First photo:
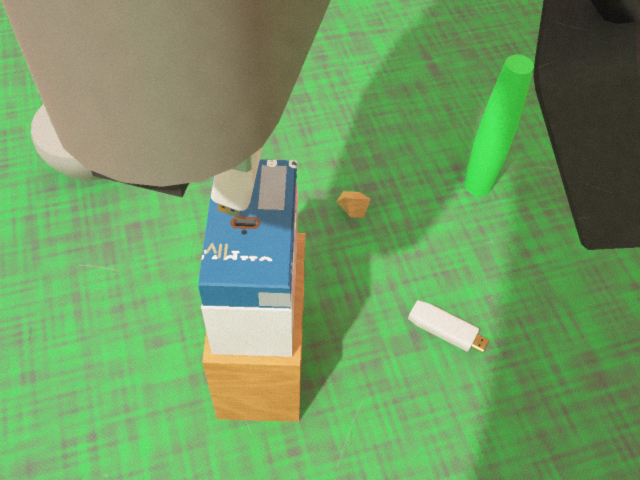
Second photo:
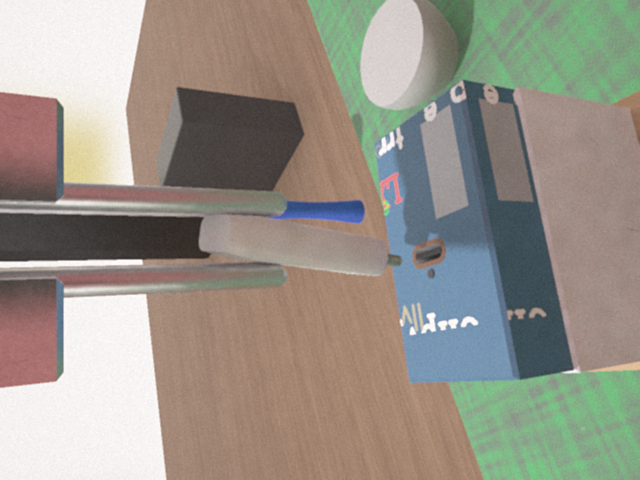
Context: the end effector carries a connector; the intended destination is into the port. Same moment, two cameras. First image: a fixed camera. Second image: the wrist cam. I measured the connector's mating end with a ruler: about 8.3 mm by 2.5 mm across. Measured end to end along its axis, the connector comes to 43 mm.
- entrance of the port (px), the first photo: (245, 222)
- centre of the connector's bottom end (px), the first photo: (228, 212)
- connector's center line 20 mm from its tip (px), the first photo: (235, 174)
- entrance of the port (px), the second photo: (428, 253)
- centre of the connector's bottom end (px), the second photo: (389, 260)
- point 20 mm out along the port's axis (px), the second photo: (350, 255)
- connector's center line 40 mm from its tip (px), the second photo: (230, 235)
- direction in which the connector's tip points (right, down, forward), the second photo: [0.78, 0.13, 0.61]
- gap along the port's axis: 6 mm
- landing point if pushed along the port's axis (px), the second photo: (412, 260)
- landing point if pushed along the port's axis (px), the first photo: (229, 222)
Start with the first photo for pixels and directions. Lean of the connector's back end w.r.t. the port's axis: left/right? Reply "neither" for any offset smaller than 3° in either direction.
right
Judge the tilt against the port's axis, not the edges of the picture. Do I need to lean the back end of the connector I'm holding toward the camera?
Yes.
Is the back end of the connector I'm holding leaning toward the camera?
No.
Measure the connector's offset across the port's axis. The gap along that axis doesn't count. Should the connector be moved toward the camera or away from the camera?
toward the camera
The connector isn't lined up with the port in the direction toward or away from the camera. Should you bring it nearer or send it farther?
Nearer
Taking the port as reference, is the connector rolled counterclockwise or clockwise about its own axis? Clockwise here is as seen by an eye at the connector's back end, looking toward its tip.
clockwise
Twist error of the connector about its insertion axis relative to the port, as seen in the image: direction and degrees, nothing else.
clockwise 14°
